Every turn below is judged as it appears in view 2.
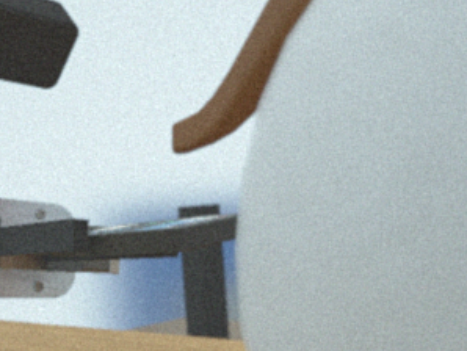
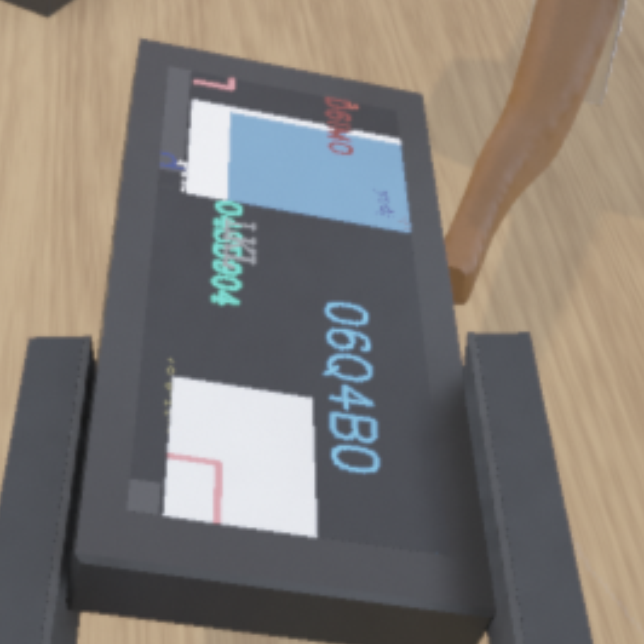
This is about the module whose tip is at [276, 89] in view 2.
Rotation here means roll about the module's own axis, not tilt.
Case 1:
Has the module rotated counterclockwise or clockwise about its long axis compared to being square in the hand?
Clockwise

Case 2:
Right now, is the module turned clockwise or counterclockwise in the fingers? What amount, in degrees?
Clockwise, 13 degrees
